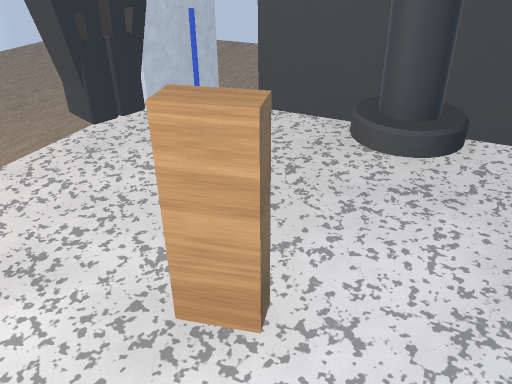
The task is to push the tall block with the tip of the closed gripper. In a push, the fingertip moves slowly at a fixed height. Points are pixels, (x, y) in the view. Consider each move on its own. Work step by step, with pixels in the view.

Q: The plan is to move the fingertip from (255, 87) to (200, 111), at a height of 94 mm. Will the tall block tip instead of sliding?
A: Center of mass: (217, 218)
The push is 94 mm up, and the edge of the base is 10 mm past the center of mass.
Tipping takes table friction over about 0.1, and most tables have more.
Answer: Yes

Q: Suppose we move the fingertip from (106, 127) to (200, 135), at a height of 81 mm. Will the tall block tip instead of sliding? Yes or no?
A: Center of mass: (217, 218)
The push is 81 mm up, and the edge of the base is 19 mm past the center of mass.
Tipping takes table friction over about 0.2, and most tables have more.
Answer: Yes
